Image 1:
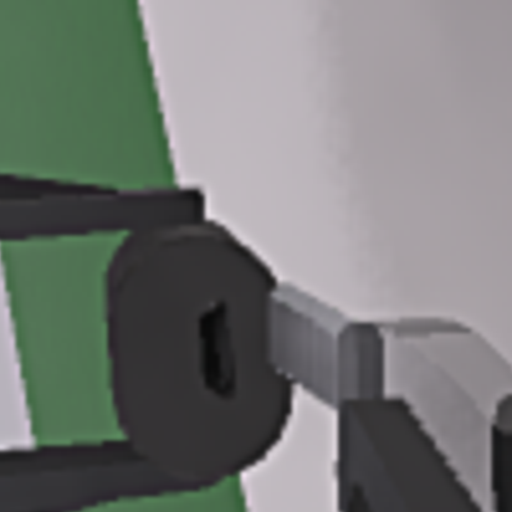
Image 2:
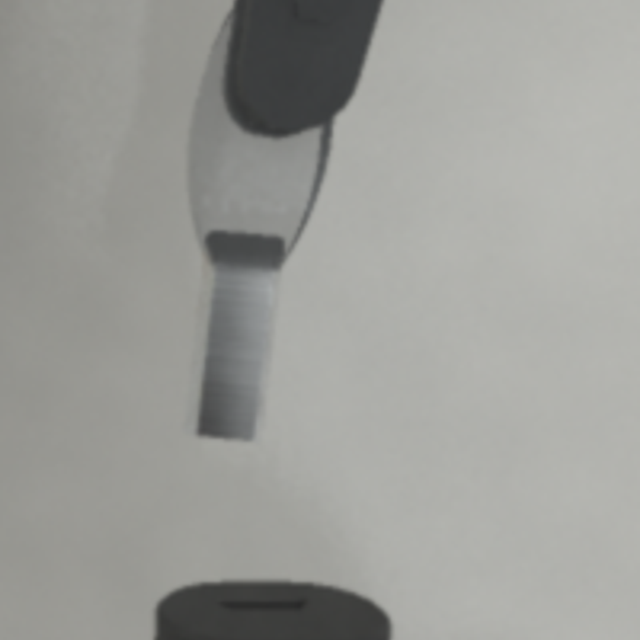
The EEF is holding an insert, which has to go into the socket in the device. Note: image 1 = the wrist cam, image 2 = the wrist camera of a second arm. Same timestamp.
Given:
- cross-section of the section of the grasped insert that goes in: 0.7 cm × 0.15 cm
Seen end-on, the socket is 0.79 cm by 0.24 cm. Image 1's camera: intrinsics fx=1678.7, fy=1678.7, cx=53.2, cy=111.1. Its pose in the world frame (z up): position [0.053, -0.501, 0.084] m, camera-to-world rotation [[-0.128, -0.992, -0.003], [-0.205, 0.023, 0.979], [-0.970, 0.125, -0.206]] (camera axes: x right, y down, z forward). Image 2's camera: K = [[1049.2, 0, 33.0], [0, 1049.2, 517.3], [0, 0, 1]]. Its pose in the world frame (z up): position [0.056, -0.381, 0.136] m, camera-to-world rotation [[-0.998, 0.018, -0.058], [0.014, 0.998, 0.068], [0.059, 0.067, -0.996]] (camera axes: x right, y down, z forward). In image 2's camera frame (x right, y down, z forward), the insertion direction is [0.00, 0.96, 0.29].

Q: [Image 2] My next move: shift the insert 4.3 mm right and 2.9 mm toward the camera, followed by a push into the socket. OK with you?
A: Not yet. Tilt the insert's tail end 3.1 degrees left and 13.8 degrees toward the camera, pivoting on its leading end. Twist it 2.5 degrees counterclockwise, as seen from its tail end. Then make that move, and push it straight in.
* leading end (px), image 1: [277, 328]
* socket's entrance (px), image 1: [216, 351]
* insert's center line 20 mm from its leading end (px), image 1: [385, 397]
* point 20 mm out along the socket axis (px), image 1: [238, 393]
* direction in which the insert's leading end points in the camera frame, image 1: [-0.21, -0.09, 0.97]
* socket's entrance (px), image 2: [262, 603]
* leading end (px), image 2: [223, 438]
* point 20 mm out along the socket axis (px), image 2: [278, 381]
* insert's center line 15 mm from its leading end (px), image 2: [243, 268]
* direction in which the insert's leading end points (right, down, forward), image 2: [-0.10, 0.99, 0.07]
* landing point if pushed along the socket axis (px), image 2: [215, 589]
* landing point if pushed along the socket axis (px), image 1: [258, 304]
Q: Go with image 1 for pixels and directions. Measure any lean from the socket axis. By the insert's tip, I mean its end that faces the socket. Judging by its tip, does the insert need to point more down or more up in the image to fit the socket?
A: down
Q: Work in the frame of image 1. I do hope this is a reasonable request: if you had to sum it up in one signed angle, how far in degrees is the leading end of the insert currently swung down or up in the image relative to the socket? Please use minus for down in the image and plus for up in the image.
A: +5.0°
